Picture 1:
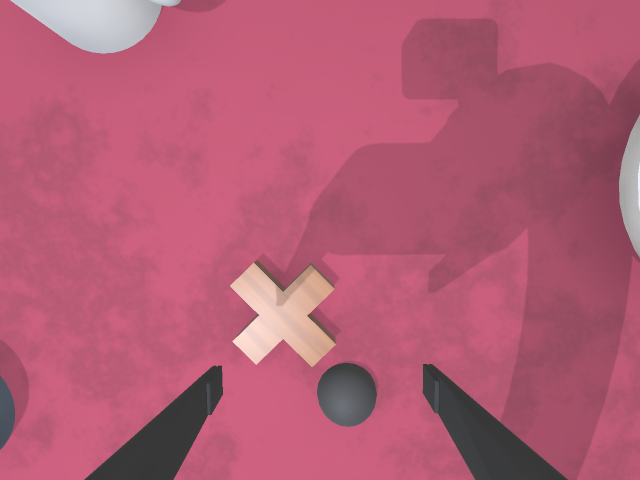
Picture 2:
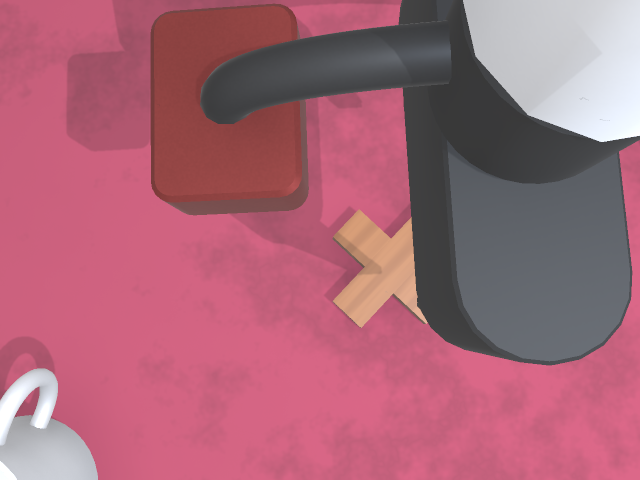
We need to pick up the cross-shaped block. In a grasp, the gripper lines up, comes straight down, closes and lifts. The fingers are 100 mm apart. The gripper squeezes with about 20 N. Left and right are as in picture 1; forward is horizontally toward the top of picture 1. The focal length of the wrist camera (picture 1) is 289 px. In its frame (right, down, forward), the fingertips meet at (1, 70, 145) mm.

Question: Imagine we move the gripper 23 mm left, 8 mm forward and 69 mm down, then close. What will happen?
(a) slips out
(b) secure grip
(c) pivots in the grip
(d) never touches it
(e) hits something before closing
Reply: b
